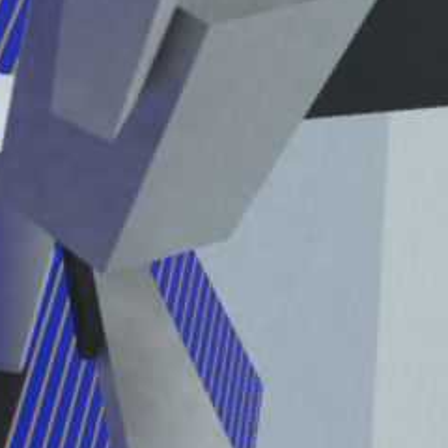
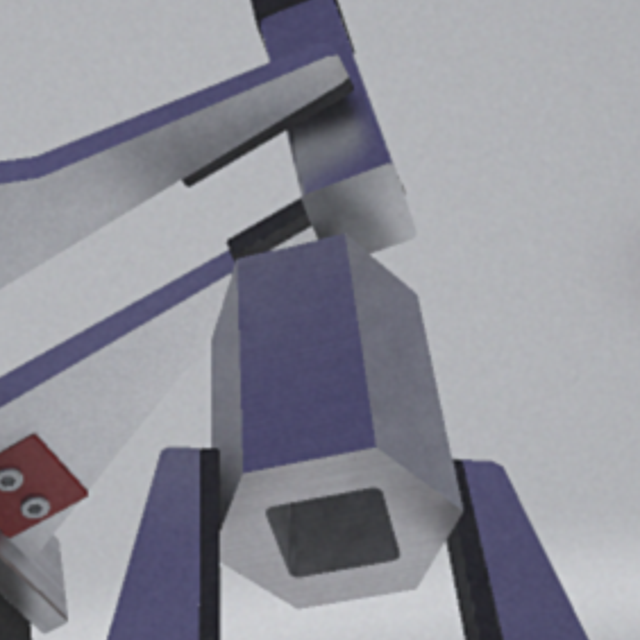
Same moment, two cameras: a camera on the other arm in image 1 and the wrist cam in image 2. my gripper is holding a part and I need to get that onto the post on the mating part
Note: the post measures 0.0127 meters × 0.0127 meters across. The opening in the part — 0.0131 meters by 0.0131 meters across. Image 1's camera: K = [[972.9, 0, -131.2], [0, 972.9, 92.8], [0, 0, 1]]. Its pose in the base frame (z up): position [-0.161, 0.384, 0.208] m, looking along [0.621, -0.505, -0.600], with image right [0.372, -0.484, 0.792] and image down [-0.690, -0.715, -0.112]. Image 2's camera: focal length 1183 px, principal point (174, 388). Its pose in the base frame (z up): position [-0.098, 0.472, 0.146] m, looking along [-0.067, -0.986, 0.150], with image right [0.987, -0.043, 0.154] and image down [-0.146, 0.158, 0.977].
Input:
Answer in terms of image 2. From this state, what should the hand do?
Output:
Swing the part's back end 4.2° right, pivoting on its leading end. Twist it 4.8° counterclockwise, as seen from its back end. Shift the part 9.5 mm right and 9.8 mm closer to the camera. Then slide it straight on.
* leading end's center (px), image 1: (113, 162)
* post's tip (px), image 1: (30, 115)
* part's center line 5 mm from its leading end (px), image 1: (123, 136)
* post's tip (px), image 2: (360, 217)
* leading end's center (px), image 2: (312, 316)
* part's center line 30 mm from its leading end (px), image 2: (328, 477)
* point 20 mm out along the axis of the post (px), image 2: (387, 306)
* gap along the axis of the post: 5.7 mm
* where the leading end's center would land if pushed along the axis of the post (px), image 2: (306, 292)
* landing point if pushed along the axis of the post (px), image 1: (104, 192)

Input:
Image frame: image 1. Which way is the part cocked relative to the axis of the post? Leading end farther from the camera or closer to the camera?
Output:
farther

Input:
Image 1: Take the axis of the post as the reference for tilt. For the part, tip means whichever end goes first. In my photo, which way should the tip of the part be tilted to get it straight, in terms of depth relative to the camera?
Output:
Toward the camera
